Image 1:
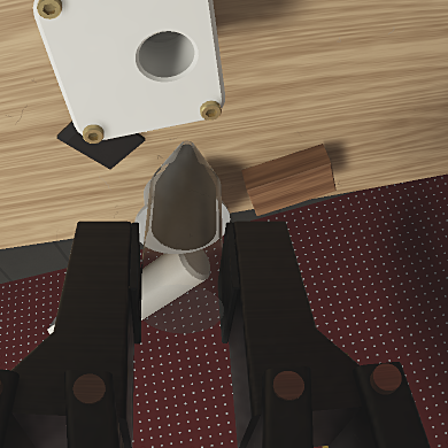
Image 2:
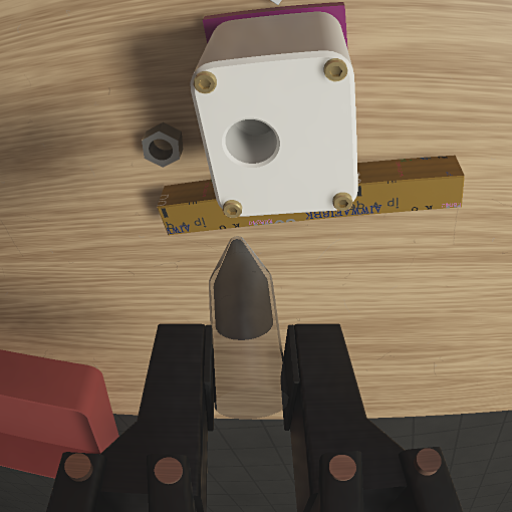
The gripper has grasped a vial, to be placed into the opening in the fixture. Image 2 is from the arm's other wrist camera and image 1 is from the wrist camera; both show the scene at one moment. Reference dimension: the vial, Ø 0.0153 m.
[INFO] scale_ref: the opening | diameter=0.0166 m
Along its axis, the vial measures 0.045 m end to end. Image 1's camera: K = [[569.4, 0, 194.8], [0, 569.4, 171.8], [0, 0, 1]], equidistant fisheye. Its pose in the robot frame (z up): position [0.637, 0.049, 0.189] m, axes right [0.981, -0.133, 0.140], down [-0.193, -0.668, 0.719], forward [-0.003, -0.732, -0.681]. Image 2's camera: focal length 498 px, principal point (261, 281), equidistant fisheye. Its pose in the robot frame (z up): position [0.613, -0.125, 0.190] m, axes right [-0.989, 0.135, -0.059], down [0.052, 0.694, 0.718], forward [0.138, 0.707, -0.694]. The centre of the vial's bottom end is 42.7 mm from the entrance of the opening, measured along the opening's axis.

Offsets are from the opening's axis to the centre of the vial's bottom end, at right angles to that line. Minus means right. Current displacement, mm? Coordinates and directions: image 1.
-1 mm

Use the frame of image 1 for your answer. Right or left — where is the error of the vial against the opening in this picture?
Right

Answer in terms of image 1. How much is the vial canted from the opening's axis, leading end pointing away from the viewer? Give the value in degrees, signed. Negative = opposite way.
6

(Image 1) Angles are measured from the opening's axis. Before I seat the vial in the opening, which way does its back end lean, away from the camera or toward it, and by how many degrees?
Toward the camera, by 6 degrees.

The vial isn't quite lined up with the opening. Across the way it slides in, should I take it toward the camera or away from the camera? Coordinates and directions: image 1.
away

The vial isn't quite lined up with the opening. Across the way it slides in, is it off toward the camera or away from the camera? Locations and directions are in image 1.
toward

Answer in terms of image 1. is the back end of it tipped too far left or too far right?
left

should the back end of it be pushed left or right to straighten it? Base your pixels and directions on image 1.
right

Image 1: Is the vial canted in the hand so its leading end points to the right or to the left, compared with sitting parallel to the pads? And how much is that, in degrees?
Right, 3°
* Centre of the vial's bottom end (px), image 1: (187, 147)
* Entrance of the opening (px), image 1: (167, 56)
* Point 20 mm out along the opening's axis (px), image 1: (174, 99)
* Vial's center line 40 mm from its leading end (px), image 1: (181, 286)
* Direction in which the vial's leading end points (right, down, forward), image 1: [0.02, -0.66, 0.75]
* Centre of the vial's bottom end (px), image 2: (236, 241)
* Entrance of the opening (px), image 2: (250, 143)
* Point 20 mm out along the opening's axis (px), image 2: (245, 178)
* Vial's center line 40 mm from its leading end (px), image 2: (249, 380)
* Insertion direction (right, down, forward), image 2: [0.06, -0.72, 0.69]
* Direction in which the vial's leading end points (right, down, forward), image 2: [-0.10, -0.77, 0.63]
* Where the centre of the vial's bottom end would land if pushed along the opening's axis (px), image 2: (249, 154)
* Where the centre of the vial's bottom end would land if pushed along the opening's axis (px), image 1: (168, 45)

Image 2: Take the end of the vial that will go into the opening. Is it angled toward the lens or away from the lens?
Toward the lens
